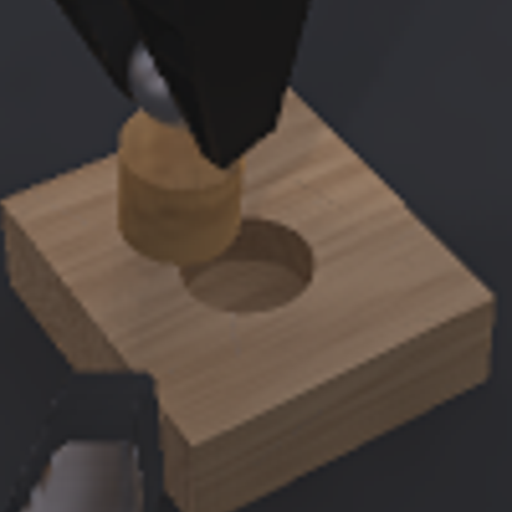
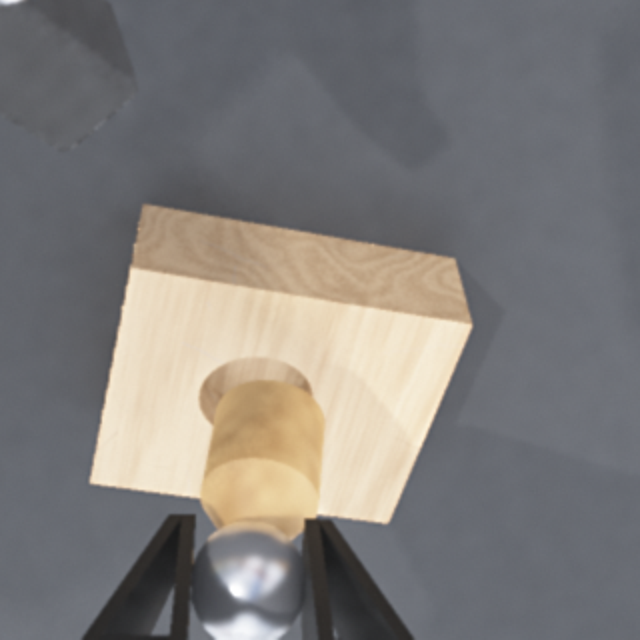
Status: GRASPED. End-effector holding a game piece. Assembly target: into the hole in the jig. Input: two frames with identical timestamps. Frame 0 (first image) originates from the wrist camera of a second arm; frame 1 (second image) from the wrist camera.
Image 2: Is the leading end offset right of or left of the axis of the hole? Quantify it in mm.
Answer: 1.9 mm right
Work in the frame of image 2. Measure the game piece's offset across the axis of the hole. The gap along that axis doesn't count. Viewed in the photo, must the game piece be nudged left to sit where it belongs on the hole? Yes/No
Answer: Yes
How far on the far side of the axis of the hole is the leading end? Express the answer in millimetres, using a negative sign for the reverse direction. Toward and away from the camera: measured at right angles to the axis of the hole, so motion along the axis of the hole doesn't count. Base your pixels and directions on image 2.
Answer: -8.5
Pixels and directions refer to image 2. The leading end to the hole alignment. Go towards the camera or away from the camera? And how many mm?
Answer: 8.5 mm away
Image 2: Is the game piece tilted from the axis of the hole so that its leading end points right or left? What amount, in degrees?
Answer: 6° right
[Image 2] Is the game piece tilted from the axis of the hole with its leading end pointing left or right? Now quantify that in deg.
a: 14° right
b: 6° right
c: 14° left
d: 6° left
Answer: b
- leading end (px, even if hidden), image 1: [178, 221]
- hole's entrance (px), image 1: [247, 264]
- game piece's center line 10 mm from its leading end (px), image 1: [182, 159]
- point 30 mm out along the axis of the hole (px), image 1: [245, 65]
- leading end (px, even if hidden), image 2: [270, 417]
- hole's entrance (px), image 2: [255, 399]
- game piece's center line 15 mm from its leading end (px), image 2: [256, 518]
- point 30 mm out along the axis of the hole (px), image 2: [253, 597]
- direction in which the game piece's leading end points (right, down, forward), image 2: [0.08, -0.51, 0.86]
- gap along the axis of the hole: 11.4 mm
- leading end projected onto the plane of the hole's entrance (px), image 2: [270, 352]
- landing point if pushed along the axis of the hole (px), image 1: [181, 293]
